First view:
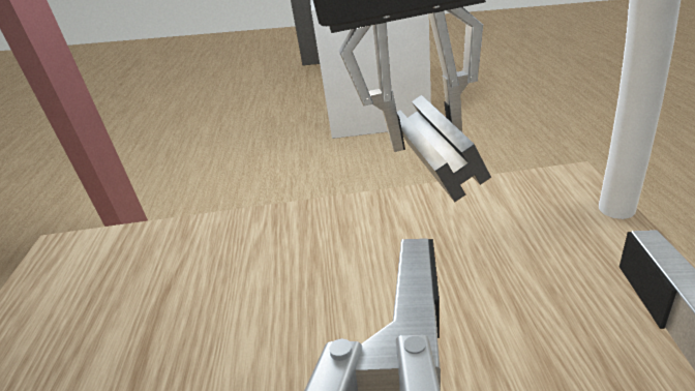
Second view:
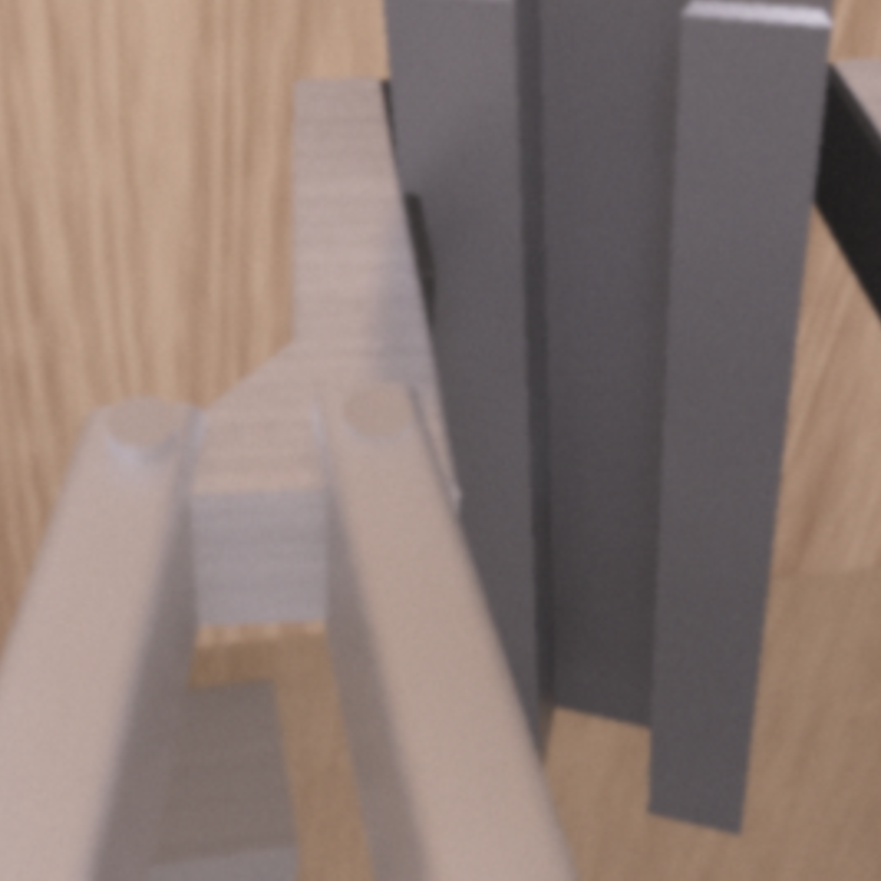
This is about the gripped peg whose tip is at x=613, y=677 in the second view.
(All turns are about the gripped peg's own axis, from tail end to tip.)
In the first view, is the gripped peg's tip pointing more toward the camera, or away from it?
toward
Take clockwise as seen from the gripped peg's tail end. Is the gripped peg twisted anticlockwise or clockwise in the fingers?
clockwise
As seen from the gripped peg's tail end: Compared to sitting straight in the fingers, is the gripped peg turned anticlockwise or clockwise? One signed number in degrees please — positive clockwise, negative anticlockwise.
21
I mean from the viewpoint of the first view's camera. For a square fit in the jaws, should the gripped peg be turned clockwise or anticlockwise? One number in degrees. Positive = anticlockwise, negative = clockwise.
-21
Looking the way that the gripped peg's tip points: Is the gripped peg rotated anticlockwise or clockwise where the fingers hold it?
clockwise
